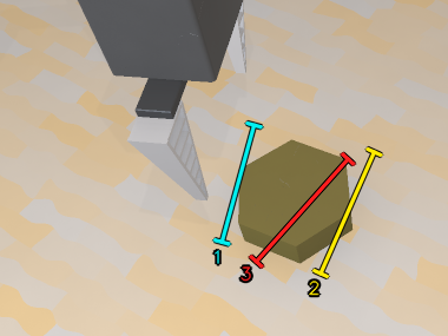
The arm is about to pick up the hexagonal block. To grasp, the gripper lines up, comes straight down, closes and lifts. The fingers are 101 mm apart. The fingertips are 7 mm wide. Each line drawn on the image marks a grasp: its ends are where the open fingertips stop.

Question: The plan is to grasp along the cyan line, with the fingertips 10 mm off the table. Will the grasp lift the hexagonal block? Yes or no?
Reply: No
